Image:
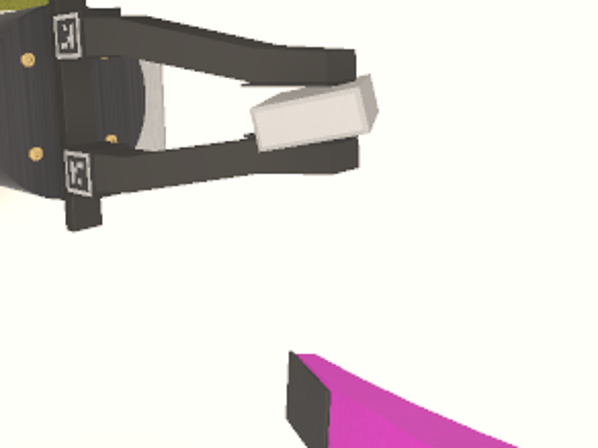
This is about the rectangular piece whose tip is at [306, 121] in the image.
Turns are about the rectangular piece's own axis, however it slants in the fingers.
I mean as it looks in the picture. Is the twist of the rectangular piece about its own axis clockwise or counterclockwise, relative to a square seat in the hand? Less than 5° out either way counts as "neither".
Counterclockwise
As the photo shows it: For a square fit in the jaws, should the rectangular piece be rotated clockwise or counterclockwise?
Clockwise
